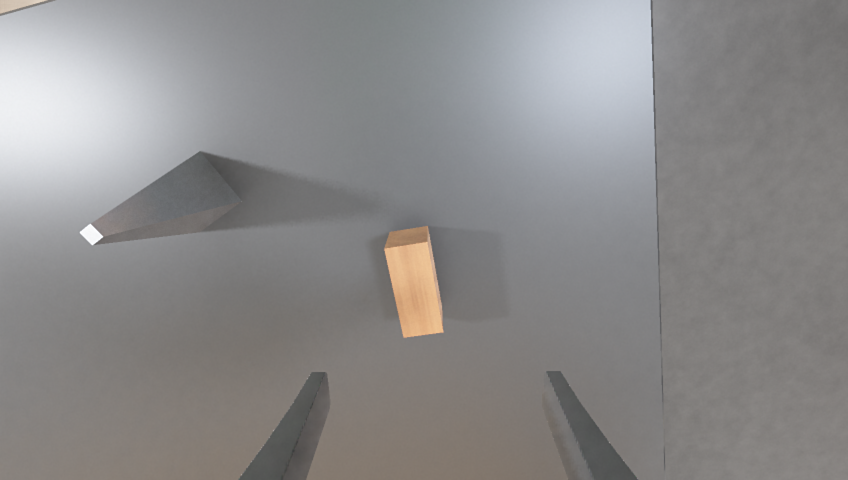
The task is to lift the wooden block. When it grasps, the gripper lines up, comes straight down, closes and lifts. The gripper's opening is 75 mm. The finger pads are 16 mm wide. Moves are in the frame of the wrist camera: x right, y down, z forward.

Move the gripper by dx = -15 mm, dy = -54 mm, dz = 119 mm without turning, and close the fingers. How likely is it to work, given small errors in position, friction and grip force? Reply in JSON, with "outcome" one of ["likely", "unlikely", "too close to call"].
{"outcome": "likely"}
